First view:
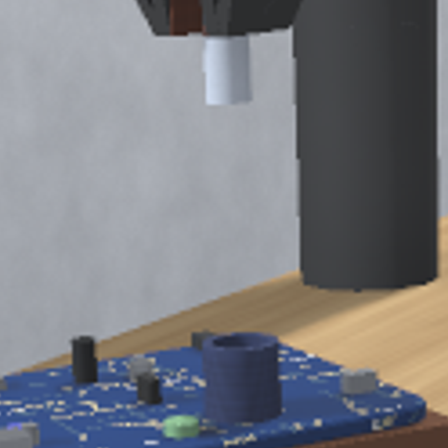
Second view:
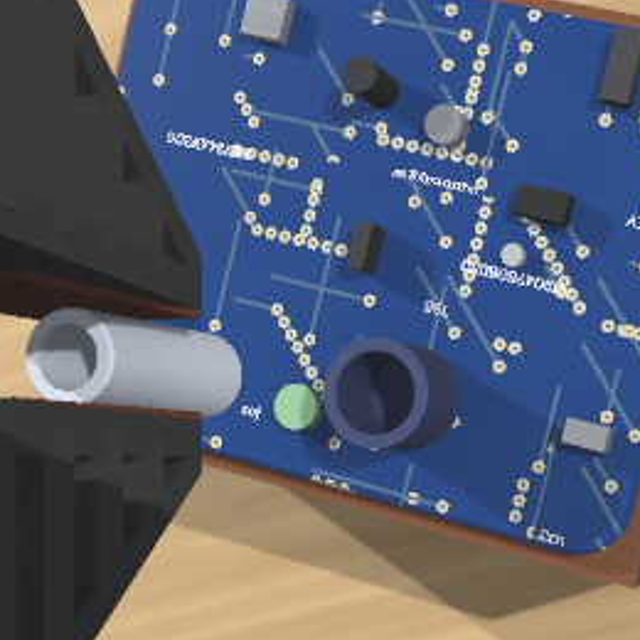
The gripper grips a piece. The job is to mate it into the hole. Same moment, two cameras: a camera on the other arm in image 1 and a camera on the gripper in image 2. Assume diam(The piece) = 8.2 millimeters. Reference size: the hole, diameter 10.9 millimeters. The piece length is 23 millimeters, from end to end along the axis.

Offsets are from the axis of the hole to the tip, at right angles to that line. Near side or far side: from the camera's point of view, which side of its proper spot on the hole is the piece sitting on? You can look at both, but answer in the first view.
Near side
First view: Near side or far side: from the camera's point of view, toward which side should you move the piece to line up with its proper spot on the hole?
Far side
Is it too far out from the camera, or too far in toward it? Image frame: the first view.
Too far in toward the camera, 1 mm.
